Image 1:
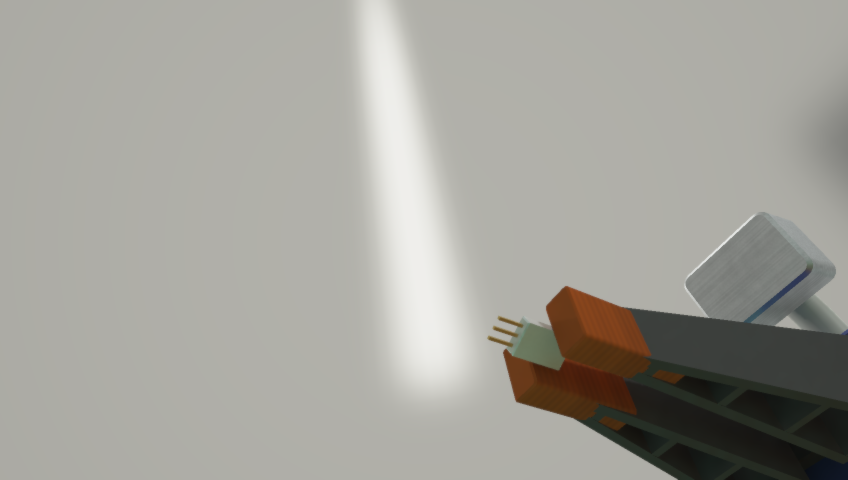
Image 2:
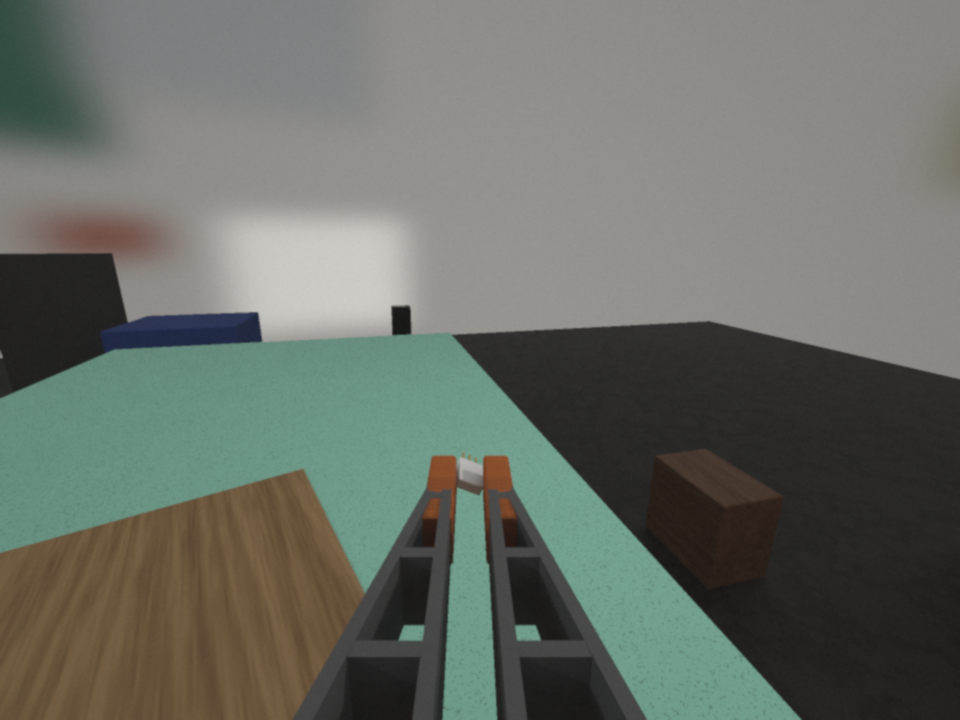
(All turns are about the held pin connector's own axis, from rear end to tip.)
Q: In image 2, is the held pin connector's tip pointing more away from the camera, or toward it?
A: Away
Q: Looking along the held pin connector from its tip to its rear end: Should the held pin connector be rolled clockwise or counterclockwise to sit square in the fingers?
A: Clockwise
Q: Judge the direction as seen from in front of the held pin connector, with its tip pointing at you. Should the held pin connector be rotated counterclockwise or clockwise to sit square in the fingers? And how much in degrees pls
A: 23.2° clockwise
